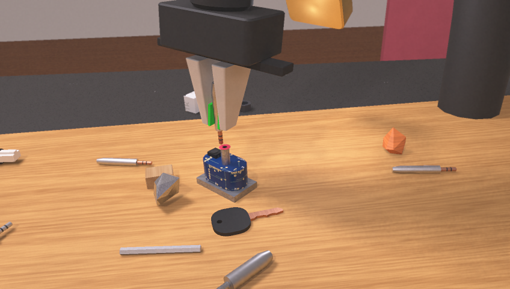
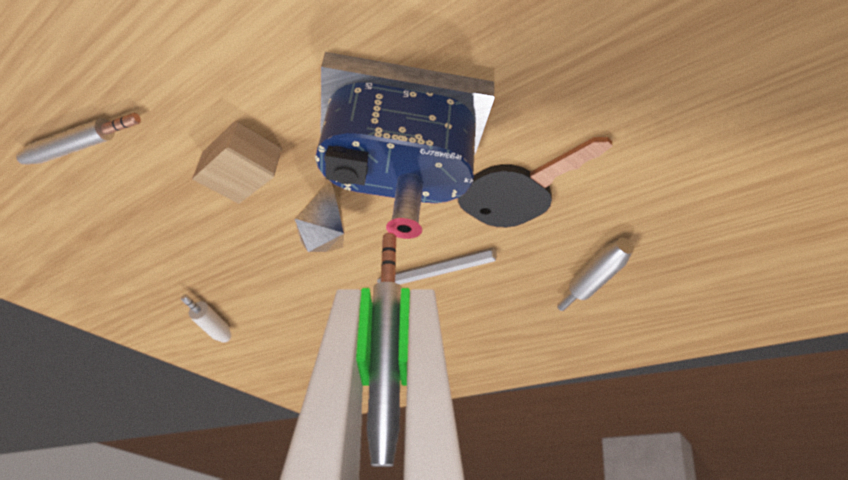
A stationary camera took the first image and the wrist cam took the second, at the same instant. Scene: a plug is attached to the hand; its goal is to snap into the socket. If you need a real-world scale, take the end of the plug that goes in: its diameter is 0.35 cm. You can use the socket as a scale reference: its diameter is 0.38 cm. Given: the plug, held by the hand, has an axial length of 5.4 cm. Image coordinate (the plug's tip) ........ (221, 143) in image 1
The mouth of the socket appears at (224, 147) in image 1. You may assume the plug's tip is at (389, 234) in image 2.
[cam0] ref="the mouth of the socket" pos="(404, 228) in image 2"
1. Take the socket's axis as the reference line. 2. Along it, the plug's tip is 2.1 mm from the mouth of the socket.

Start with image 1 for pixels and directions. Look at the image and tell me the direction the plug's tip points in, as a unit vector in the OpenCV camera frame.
[0.03, 0.81, 0.59]

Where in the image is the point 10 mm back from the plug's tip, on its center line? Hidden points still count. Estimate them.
(220, 133)

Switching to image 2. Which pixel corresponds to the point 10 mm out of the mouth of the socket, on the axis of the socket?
(399, 263)

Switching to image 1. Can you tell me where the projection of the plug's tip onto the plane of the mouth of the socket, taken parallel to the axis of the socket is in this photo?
(221, 145)

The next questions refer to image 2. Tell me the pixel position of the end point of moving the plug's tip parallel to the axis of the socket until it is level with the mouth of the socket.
(390, 227)

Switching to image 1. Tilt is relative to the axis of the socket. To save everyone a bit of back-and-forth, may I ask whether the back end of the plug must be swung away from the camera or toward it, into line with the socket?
Away

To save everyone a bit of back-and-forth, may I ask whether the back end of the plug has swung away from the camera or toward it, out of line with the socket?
Toward

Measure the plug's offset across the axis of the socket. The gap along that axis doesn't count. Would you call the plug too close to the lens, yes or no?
No

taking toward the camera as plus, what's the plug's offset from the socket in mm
-2.2 mm

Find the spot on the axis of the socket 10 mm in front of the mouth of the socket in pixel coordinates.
(223, 135)

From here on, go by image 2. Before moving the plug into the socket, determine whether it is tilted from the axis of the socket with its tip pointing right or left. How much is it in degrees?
6° left
